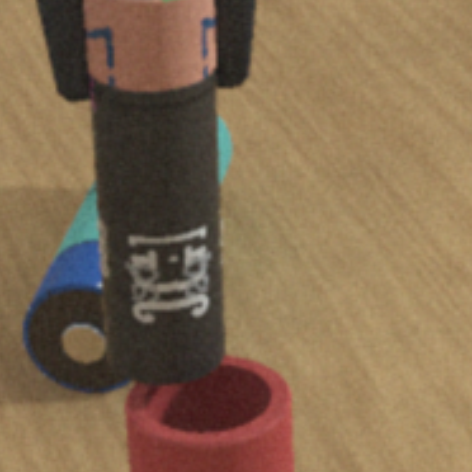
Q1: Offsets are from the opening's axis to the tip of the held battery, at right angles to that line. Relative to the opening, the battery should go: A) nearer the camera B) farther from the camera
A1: A

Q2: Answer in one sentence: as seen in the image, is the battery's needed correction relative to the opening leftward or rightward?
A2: Its needed correction is rightward.

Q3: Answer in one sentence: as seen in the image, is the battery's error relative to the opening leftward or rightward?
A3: Its error is leftward.
